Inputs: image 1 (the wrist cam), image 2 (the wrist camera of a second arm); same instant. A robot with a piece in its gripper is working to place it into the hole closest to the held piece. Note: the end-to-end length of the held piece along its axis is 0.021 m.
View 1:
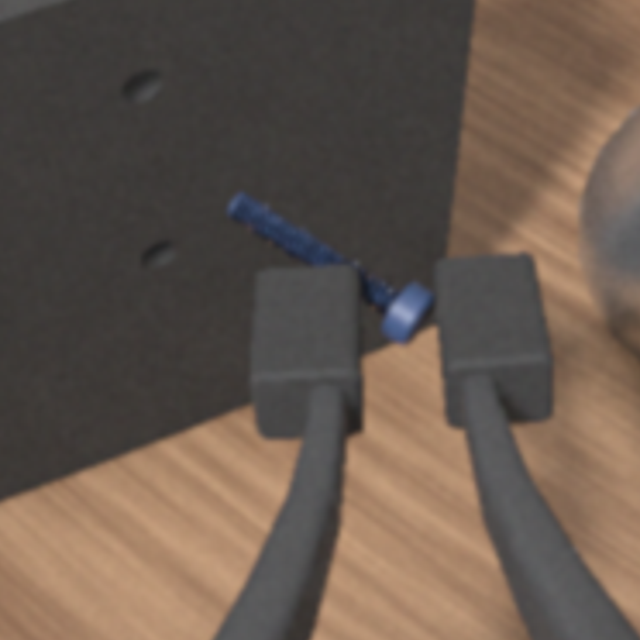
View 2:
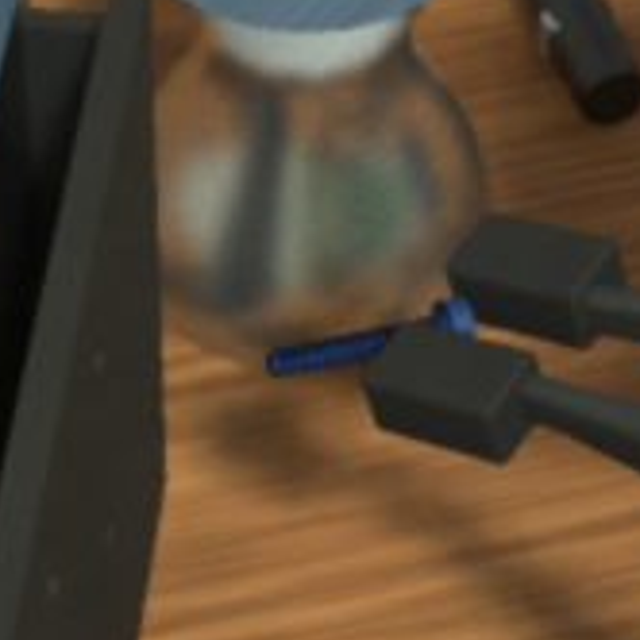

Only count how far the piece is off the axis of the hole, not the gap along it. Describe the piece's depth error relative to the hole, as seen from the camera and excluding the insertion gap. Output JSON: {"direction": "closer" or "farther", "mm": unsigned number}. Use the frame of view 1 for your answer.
{"direction": "farther", "mm": 2.4}

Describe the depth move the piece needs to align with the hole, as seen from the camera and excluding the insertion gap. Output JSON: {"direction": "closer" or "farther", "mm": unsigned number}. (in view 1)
{"direction": "closer", "mm": 2.4}

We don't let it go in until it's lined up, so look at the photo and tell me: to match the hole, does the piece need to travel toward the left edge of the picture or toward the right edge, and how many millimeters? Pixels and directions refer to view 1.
Toward the left edge, 2.0 mm

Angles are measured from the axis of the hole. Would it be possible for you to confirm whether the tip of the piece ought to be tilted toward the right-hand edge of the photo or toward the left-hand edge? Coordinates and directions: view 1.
It ought to be tilted toward the right-hand edge.

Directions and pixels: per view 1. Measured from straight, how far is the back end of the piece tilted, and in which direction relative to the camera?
15°, away from the camera
